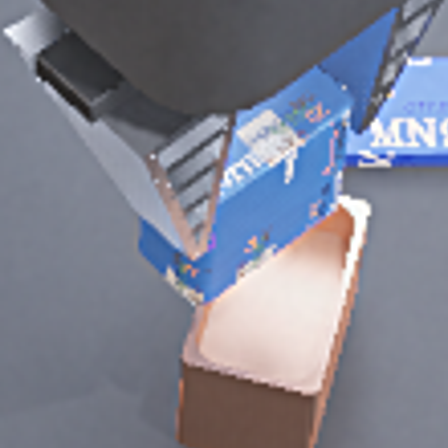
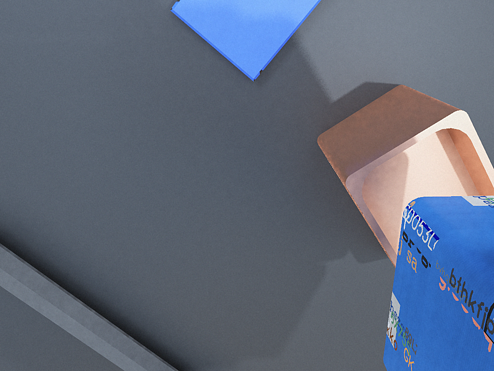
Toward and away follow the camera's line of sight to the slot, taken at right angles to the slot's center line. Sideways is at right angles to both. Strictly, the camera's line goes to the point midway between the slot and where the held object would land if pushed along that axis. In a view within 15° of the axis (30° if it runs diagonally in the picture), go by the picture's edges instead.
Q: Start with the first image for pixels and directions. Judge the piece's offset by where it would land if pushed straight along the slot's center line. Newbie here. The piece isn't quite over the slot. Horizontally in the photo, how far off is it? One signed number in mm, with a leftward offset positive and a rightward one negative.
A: +9.1 mm
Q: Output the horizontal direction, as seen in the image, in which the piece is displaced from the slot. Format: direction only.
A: left
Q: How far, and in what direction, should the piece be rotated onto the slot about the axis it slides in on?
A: 33 degrees counterclockwise
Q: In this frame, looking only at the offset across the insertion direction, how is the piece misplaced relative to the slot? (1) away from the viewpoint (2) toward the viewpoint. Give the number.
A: 1
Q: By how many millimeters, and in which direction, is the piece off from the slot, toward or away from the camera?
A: 1.8 mm away from the camera
